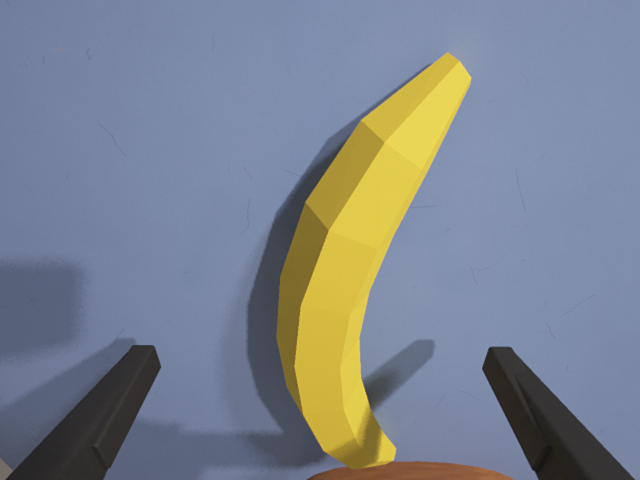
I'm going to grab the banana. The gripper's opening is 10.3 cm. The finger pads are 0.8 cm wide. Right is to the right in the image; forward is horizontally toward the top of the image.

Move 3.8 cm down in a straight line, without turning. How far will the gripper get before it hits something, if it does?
About 2.1 cm
